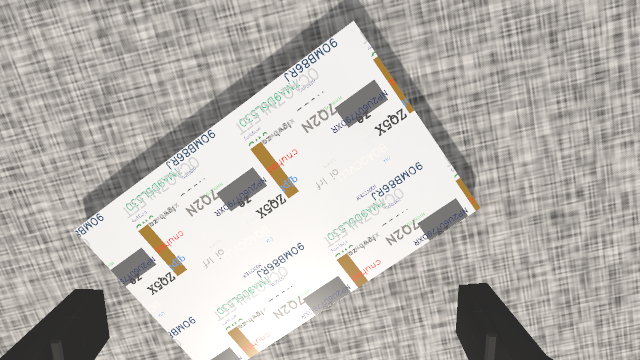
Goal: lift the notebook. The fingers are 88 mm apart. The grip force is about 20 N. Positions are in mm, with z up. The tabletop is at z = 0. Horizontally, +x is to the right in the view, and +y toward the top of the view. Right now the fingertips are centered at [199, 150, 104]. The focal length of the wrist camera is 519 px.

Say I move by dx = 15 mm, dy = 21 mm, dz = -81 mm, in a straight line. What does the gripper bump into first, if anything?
Nothing

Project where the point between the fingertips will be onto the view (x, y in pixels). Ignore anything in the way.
[334, 156]

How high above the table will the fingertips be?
24 mm
